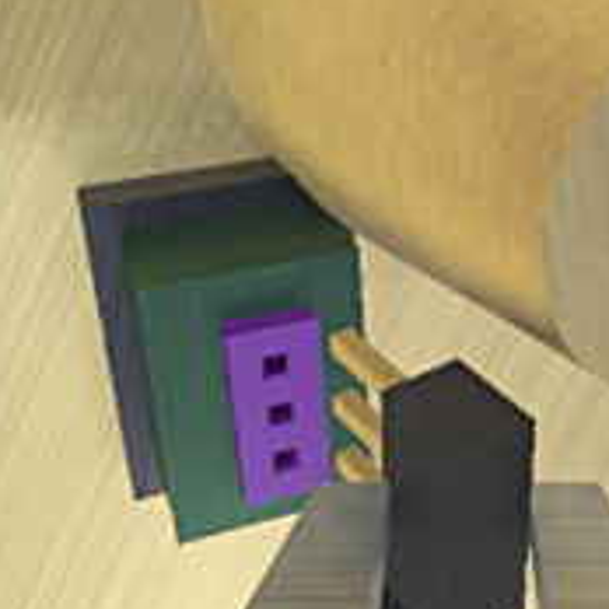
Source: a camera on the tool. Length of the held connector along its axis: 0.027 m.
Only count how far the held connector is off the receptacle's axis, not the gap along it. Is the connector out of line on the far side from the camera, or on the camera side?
On the camera side, 19.1 mm.
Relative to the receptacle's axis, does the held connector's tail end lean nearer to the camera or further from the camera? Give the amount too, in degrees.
Further, 7°
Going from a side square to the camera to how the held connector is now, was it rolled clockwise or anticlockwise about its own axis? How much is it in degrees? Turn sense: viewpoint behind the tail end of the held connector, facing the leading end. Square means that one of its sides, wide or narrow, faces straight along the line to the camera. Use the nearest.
Clockwise, 33°
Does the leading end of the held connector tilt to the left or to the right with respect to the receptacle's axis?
Left
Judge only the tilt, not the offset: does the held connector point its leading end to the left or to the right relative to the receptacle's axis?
Left
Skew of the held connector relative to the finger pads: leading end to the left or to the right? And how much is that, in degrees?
Left, 37°
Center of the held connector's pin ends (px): [344, 400]
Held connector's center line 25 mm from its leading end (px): [483, 535]
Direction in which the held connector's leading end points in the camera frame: [-0.60, -0.40, 0.70]
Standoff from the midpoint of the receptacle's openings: 0.0282 m
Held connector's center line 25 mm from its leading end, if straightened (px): [424, 550]
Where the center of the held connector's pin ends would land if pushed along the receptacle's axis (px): [281, 285]
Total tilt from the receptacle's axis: 15°
